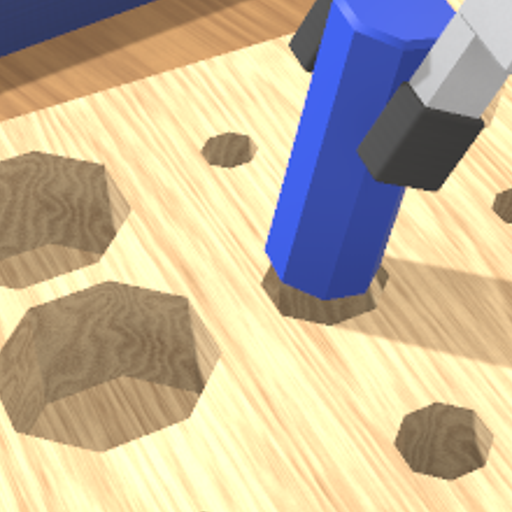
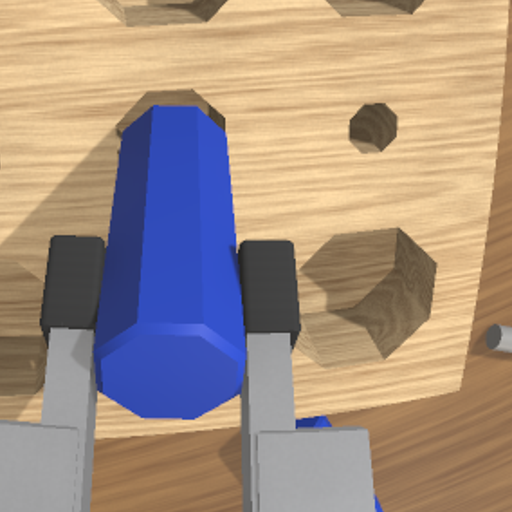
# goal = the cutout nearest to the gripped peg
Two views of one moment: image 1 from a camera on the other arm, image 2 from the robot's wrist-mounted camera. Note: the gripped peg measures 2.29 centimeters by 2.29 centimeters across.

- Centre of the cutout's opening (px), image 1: [325, 279]
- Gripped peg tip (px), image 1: [321, 262]
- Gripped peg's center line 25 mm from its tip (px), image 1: [348, 173]
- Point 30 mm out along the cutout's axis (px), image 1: [322, 170]
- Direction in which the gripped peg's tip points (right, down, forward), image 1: [-0.23, 0.77, 0.60]
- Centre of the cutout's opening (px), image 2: [171, 143]
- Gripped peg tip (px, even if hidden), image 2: [174, 147]
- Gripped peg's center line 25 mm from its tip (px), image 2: [172, 216]
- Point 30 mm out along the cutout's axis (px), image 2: [185, 195]
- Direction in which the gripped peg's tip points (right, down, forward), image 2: [0.00, -0.47, 0.88]
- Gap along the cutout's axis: 5.3 mm
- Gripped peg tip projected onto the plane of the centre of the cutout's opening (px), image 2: [172, 139]
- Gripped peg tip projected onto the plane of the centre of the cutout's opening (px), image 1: [321, 280]
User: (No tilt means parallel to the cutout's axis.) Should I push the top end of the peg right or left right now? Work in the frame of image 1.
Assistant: Left
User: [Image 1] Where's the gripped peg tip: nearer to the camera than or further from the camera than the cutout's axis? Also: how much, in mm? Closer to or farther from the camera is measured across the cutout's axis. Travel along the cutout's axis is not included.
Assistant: 0.3 mm nearer
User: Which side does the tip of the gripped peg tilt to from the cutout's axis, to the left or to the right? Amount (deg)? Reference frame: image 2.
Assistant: 9 degrees right
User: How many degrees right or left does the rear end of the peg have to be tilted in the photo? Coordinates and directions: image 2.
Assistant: 9° right.
